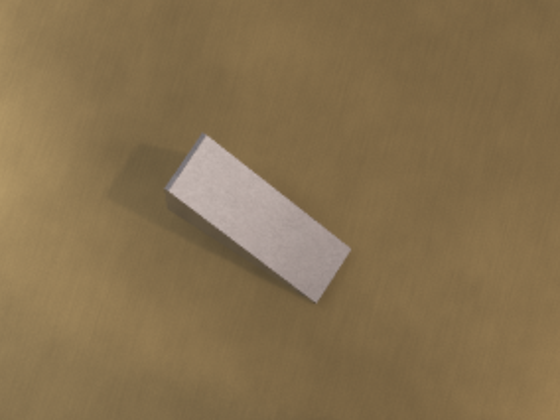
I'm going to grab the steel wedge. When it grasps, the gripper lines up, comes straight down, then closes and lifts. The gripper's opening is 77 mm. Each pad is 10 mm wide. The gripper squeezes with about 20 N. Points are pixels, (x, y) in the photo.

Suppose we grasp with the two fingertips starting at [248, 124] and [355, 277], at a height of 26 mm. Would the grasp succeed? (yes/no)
no
